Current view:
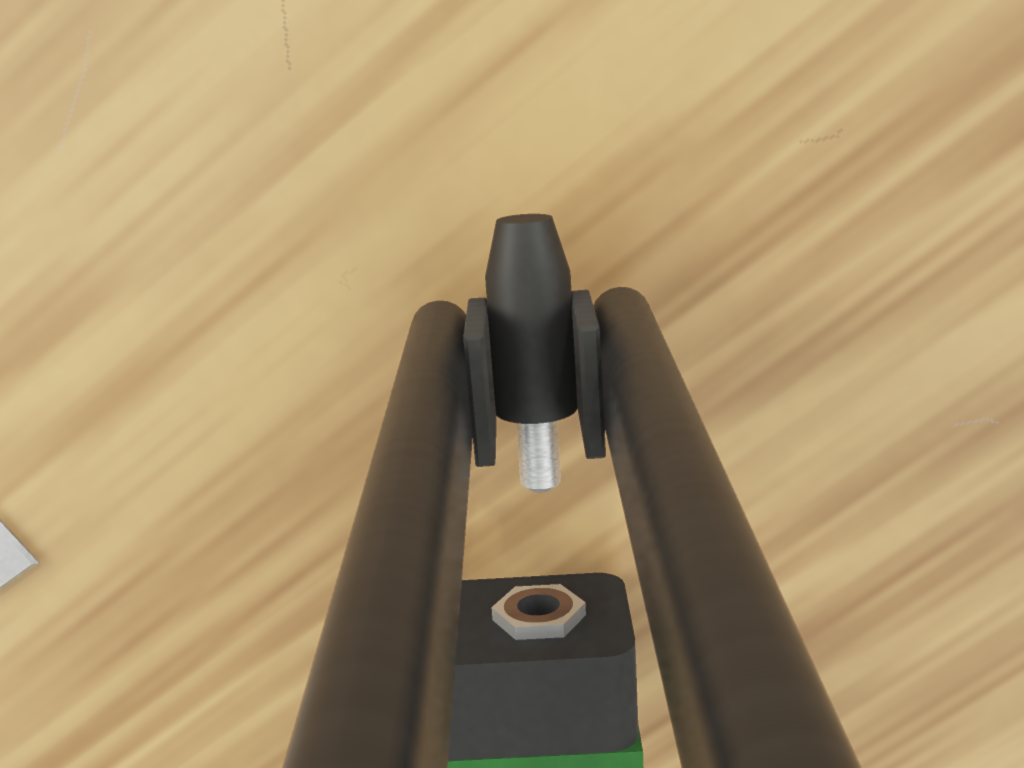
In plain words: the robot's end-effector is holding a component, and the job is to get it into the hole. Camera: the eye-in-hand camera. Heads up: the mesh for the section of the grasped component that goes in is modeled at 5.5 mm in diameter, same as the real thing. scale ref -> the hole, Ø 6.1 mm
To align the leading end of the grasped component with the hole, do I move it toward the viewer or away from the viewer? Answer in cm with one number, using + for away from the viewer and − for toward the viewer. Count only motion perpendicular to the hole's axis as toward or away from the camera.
0.00
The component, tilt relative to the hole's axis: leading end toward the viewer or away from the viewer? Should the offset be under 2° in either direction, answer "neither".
neither
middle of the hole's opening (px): (538, 604)
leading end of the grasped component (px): (541, 486)
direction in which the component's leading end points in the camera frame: [0.07, 0.95, 0.31]
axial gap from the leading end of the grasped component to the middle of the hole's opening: 1.79 cm
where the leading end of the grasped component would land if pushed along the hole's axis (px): (548, 604)
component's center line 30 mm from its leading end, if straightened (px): (527, 268)
